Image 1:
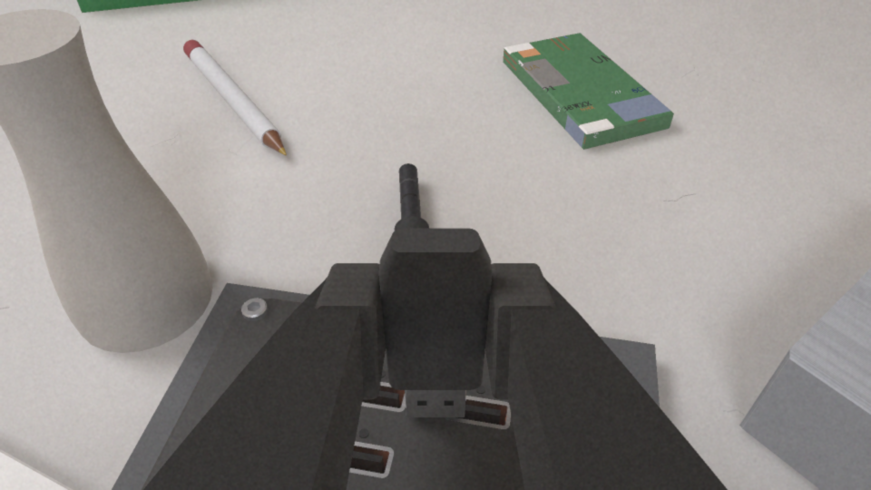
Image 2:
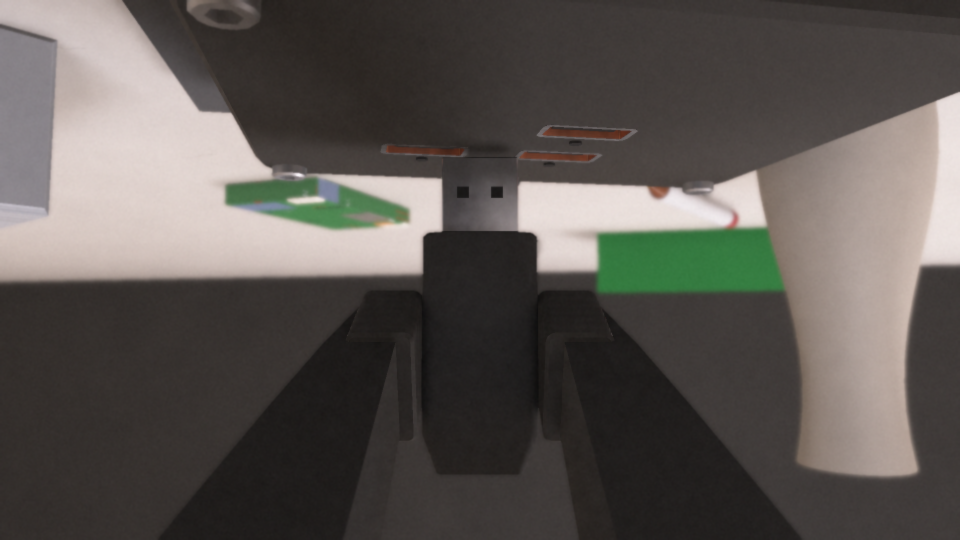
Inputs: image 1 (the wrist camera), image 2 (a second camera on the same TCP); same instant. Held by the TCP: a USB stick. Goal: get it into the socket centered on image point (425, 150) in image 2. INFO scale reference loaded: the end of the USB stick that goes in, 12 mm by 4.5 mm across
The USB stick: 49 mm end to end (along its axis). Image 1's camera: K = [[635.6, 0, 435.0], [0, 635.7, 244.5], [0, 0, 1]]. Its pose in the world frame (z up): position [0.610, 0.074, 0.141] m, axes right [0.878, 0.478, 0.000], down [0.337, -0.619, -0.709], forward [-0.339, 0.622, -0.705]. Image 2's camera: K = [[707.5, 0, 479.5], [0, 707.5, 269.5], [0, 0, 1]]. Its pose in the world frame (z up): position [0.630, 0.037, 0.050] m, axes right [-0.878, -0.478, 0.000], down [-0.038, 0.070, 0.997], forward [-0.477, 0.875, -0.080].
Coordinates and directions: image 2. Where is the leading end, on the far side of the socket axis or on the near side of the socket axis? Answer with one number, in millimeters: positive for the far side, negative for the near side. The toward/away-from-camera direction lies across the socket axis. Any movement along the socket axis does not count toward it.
-0.6
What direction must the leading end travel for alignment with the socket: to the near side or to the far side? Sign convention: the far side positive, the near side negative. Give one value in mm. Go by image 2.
0.6
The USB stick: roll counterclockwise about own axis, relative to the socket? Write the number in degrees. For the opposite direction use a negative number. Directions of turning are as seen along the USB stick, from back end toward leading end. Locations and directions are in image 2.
10
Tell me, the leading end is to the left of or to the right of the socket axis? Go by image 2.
Right
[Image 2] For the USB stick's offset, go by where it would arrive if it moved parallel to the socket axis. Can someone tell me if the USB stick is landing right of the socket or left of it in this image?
It's landing right of it.
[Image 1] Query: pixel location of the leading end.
[435, 408]
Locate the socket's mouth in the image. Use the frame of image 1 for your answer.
[477, 411]
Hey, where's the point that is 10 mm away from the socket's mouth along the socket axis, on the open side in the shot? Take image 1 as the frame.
[479, 384]
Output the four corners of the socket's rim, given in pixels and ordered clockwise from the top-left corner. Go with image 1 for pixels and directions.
[450, 396], [507, 405], [505, 426], [446, 416]
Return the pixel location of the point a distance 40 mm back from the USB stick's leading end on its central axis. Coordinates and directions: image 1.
[435, 279]
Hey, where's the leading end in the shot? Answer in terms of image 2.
[479, 159]
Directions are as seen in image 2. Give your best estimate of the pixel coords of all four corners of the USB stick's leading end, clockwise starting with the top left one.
[441, 156], [518, 156], [516, 163], [443, 163]
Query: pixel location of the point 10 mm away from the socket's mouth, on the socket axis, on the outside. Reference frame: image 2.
[424, 212]
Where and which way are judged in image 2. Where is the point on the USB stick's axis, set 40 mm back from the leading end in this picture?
[479, 413]
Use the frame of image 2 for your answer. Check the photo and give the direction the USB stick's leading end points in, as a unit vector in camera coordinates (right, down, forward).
[0.00, -1.00, 0.08]
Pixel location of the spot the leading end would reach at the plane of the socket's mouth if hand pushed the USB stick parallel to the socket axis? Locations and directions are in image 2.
[479, 150]
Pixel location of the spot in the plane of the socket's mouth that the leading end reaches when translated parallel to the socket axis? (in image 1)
[435, 412]
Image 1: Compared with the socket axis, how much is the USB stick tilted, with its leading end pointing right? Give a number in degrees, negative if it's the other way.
0
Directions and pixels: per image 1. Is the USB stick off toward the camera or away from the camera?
toward the camera
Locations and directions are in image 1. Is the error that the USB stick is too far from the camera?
No
